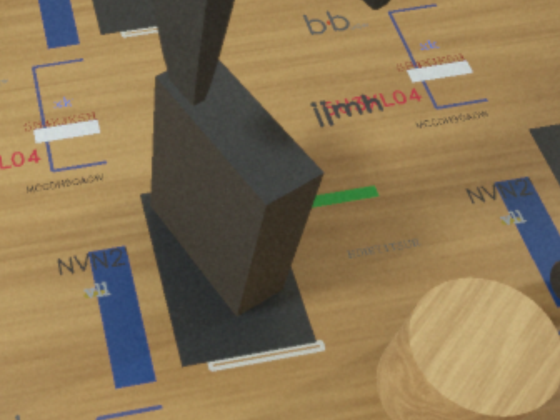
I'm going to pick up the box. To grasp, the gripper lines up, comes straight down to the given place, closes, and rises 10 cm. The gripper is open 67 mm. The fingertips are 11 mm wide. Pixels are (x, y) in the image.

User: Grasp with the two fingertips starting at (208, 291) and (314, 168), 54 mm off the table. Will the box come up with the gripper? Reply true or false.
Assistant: true
